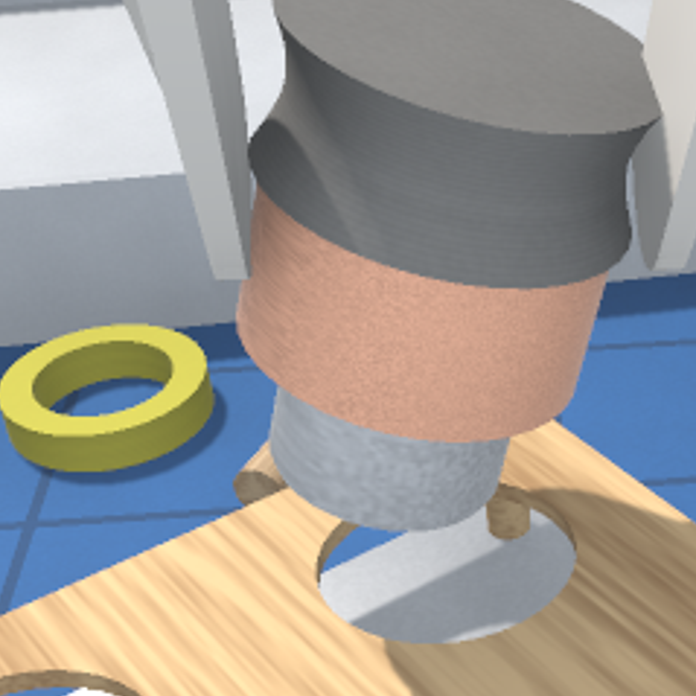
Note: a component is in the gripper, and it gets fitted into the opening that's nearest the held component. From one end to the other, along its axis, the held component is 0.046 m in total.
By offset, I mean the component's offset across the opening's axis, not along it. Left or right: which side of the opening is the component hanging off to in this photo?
left
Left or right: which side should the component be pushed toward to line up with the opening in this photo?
right
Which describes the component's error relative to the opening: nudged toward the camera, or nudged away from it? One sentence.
It's nudged away from the camera.
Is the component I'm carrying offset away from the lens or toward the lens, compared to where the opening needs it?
It's offset away from the lens.
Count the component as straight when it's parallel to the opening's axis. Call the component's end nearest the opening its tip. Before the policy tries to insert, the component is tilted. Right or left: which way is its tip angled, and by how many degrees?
Left, 17 degrees
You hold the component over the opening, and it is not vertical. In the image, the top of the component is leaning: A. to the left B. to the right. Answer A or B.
B
